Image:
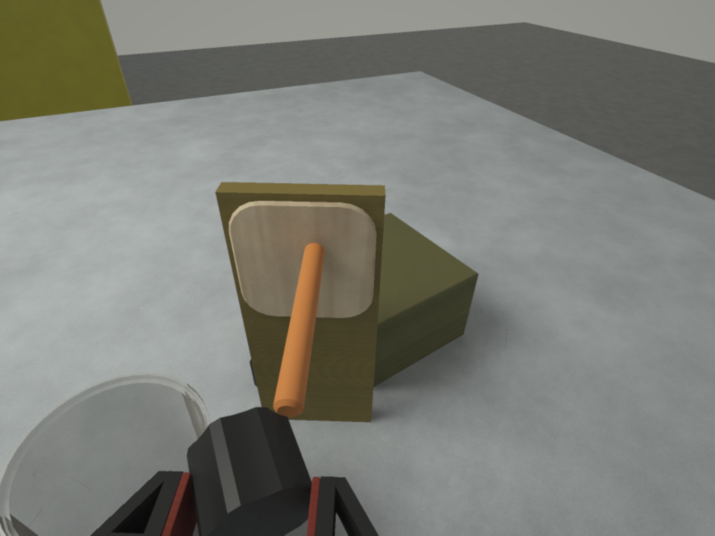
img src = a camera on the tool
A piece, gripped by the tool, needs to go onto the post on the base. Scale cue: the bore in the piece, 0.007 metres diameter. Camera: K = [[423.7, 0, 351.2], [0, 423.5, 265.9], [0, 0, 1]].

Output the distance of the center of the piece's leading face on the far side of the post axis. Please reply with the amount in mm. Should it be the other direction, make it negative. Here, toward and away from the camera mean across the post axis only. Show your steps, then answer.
Leading end at (240, 440), post at (287, 411)
Gap along the axis ≈ 8.6 mm
Pushed straight on, it lands at (250, 402)
Its miss has a component of 3.4 px towards the camera
Scale that way ≈ 2.63 px/mm
Offset = 3.4 / 2.63 = 1.3 mm
Final answer: -1.3

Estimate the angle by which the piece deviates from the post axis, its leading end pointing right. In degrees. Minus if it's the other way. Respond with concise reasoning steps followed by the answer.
Leading end at (240, 440)
10 mm back along its center line: (253, 487)
If it were straight, that would be at (227, 492)
The difference has a component of 24.2 px right
At about 5.59 px/mm, that's 24.2 / 5.59 = 4.3 mm
Its rear end leans asin(4.3 / 10) = 25° that way, so its leading end points left
Final answer: -25

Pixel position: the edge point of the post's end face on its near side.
(289, 405)

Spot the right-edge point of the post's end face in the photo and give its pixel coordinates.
(298, 413)

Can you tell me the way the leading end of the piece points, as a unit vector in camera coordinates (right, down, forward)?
[-0.41, -0.57, 0.71]
